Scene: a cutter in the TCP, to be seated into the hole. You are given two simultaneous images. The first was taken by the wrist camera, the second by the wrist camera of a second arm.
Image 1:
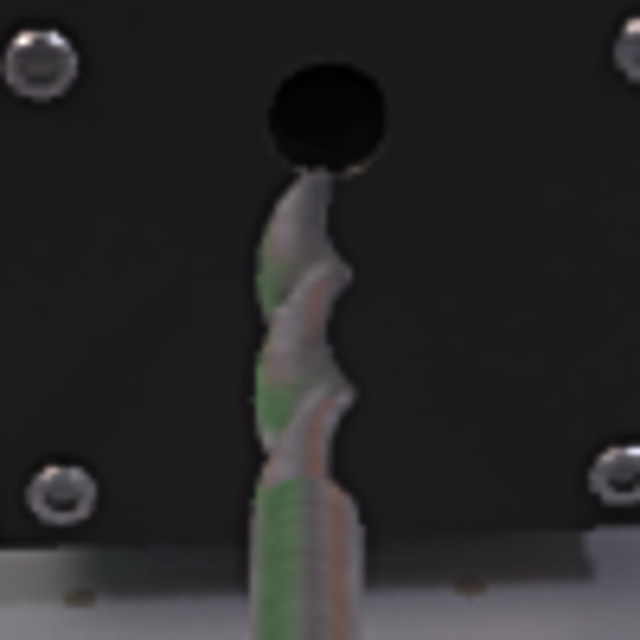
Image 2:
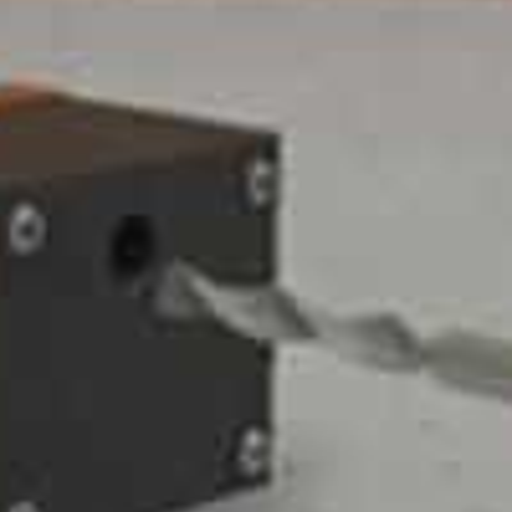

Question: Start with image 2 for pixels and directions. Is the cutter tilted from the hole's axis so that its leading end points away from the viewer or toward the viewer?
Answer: Away
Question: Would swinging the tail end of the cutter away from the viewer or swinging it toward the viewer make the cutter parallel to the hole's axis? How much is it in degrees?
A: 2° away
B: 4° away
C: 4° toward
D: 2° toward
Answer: B
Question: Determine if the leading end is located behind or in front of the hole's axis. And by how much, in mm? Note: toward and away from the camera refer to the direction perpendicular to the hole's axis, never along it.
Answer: In front, 1.2 mm
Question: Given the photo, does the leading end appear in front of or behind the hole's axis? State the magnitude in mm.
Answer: In front, 1.2 mm
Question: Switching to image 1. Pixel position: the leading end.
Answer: (305, 208)
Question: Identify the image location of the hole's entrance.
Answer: (328, 121)
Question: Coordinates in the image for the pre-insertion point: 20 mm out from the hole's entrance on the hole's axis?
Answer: (351, 257)
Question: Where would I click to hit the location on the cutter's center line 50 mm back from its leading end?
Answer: (305, 628)
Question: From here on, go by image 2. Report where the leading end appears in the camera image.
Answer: (169, 287)
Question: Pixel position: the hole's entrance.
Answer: (133, 249)
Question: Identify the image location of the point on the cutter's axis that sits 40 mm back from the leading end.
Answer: (452, 358)
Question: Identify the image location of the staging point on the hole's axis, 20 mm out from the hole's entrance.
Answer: (272, 278)
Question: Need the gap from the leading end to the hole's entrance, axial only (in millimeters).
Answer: 7.2 mm
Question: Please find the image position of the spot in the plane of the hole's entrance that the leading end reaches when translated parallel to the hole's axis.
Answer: (121, 276)
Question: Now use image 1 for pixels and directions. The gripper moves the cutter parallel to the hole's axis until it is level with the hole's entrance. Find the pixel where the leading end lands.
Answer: (298, 160)
